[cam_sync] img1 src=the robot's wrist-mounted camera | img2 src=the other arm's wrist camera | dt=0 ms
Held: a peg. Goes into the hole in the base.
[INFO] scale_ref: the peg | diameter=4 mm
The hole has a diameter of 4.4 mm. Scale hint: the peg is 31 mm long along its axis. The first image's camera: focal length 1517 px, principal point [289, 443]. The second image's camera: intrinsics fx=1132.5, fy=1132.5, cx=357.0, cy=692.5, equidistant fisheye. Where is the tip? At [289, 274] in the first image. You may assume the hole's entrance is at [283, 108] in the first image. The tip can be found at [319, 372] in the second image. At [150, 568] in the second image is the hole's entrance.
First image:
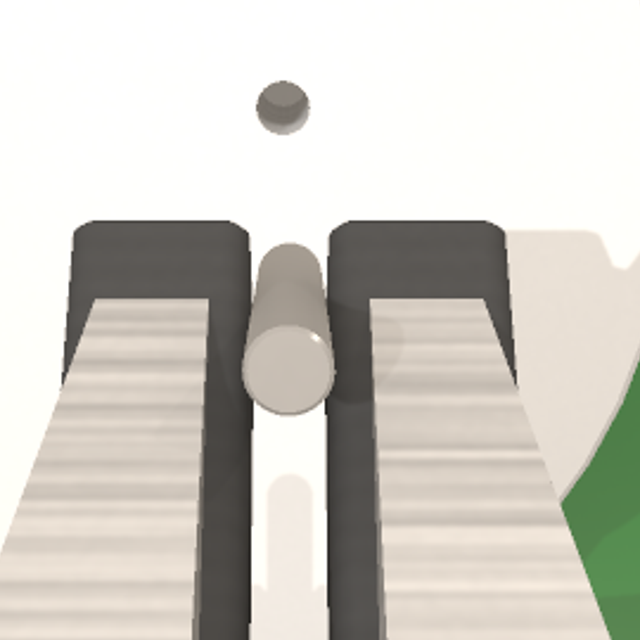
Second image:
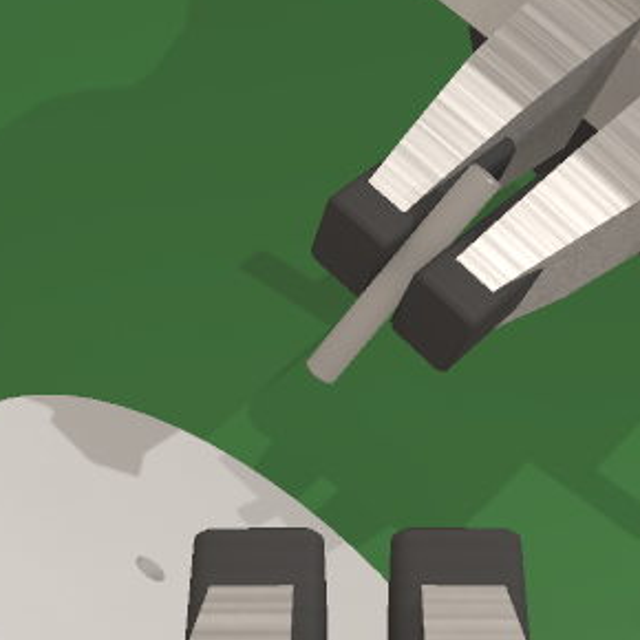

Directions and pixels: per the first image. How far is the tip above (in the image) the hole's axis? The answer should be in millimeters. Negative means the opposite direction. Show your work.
Tip at [289, 274], hole at [283, 108]
Gap along the axis ≈ 31.8 mm
Pushed straight in, it lands at [289, 175]
Its miss has a component of 67.7 px down in the image
Scale that way ≈ 12.22 px/mm
Offset = 67.7 / 12.22 = 5.5 mm
Final answer: -5.5

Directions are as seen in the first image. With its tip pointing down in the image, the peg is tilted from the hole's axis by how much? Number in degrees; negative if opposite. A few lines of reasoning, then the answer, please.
Tip at [289, 274]
30 mm back along its center line: [288, 367]
If it were straight, that would be at [290, 446]
The difference has a component of 77.5 px up in the image
At about 21.15 px/mm, that's 77.5 / 21.15 = 3.7 mm
Its rear end leans asin(3.7 / 30) = 7° that way, so its tip points down in the image
Final answer: 7
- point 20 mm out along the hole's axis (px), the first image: [282, 153]
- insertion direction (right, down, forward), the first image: [0.00, -0.36, 0.93]
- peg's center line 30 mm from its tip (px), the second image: [480, 182]
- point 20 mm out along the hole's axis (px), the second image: [245, 451]
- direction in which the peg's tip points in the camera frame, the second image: [-0.60, 0.60, 0.53]
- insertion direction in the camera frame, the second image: [-0.64, 0.65, 0.42]
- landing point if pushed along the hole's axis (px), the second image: [166, 556]
